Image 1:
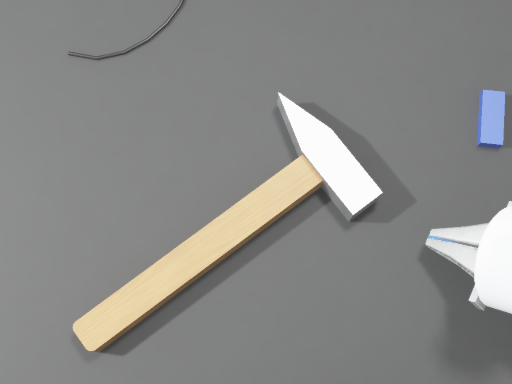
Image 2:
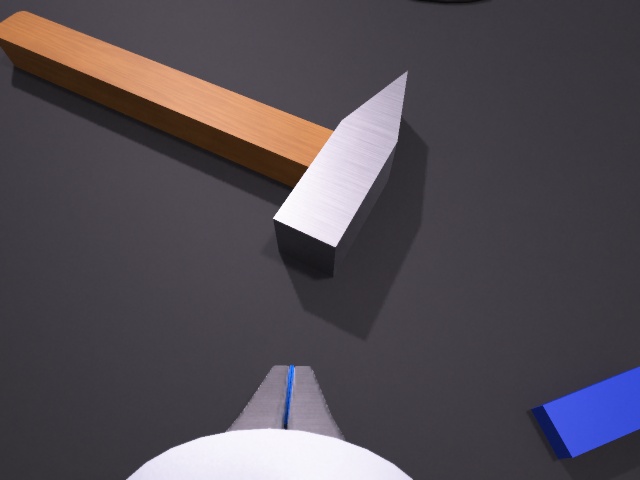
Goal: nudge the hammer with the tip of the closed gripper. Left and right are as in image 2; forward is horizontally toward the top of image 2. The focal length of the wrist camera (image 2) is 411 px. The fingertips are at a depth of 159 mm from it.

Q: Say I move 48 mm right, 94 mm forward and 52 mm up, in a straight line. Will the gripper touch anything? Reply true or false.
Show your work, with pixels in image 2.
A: Path of the gripper's tip: (292, 372) to (415, 96)
Height above the table: 24 mm to 77 mm
Nothing is in the way.
Answer: false

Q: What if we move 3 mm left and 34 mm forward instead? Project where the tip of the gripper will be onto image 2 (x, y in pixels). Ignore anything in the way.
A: (286, 291)
